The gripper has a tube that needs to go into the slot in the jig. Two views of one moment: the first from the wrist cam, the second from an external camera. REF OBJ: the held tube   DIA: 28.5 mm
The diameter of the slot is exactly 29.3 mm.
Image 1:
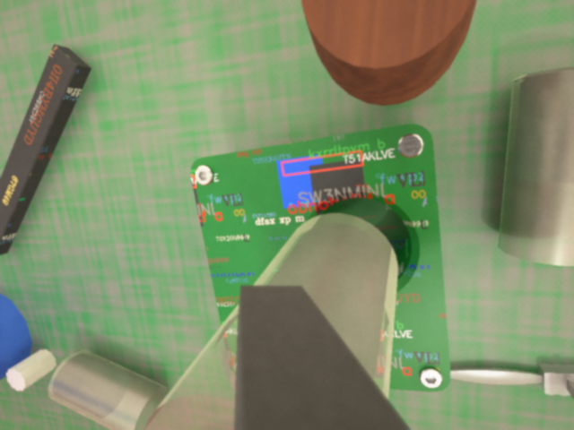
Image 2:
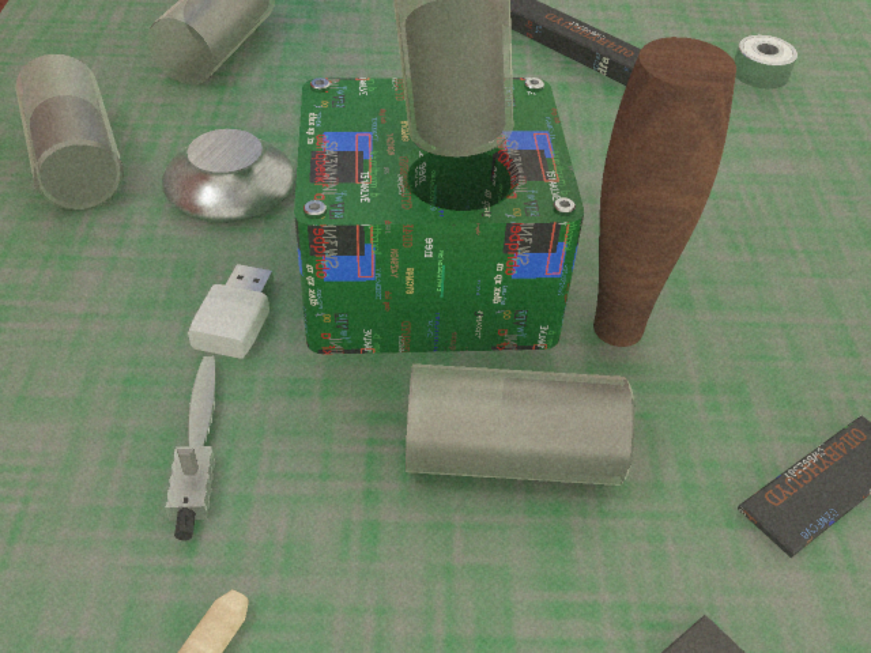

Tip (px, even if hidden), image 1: (339, 264)
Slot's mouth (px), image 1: (357, 249)
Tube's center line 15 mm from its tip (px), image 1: (327, 295)
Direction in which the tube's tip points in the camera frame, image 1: [0.32, -0.34, 0.89]
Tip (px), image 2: (461, 130)
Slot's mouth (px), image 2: (459, 172)
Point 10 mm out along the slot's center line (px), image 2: (461, 143)
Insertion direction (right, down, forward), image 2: [-0.04, 0.69, 0.72]
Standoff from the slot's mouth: 11.8 mm
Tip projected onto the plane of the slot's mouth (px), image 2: (458, 165)
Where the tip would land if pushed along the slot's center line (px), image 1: (345, 249)
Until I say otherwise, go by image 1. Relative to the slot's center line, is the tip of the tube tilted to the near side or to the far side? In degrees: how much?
Near side, 7°
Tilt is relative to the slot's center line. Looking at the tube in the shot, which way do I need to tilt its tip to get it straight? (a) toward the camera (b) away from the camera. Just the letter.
b
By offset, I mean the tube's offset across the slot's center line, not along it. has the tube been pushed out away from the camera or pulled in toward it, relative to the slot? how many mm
pushed out away from the camera, 1.4 mm
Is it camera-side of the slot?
No.
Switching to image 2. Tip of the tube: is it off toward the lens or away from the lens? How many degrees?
Toward the lens, 2°
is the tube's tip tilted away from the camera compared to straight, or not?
no
